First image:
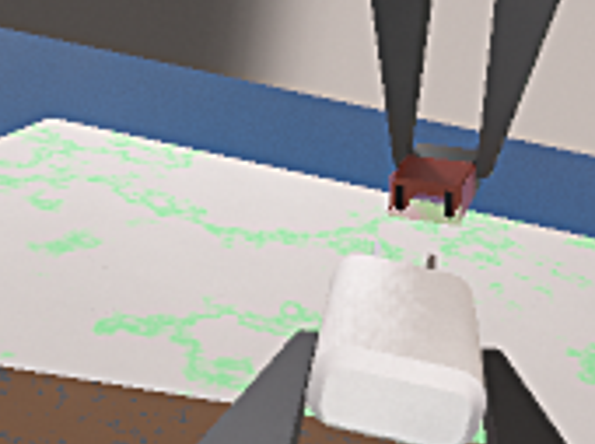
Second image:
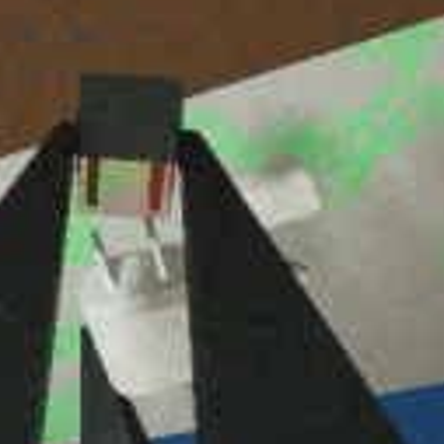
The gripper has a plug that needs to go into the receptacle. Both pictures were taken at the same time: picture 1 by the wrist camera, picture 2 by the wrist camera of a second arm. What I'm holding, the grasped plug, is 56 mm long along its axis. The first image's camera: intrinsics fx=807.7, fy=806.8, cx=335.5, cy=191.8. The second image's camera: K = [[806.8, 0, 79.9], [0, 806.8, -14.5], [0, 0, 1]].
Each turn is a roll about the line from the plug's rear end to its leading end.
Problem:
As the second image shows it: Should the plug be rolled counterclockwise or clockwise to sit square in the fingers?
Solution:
clockwise
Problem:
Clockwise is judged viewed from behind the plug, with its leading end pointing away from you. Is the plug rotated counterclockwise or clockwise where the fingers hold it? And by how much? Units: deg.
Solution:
clockwise, 8°
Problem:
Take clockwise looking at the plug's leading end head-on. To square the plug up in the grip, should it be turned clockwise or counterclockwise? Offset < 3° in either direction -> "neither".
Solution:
clockwise
